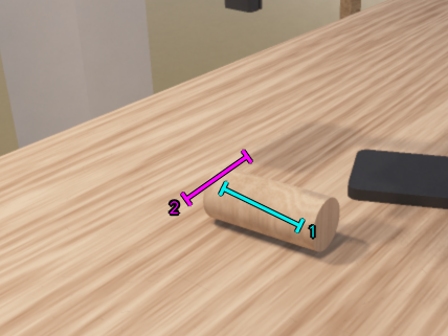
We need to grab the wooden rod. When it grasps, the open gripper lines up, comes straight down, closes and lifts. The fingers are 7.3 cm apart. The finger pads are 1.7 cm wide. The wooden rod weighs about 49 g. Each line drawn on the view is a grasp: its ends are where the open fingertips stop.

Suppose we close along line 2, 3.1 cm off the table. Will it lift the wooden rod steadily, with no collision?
No.
